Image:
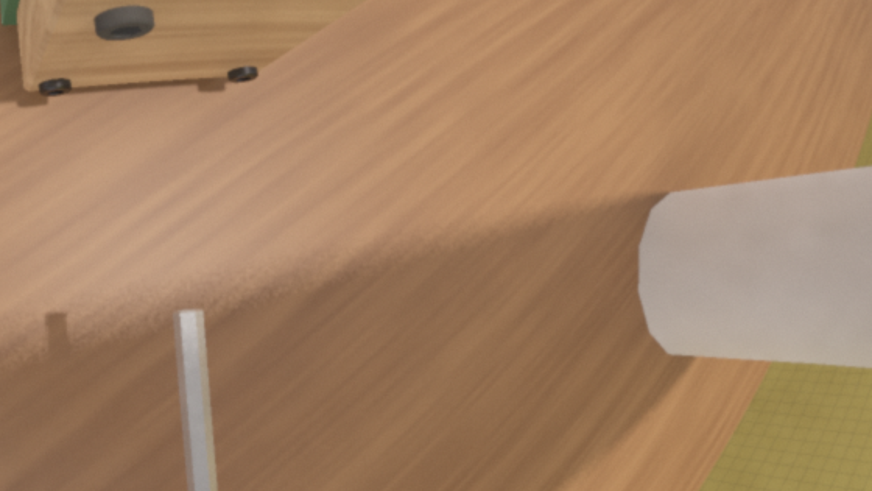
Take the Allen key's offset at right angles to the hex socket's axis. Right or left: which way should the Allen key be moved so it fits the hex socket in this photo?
left

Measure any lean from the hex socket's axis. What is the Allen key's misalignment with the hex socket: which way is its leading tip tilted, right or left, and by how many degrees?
Right, 4 degrees

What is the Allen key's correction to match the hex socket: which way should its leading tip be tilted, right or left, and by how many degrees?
Left, 4 degrees
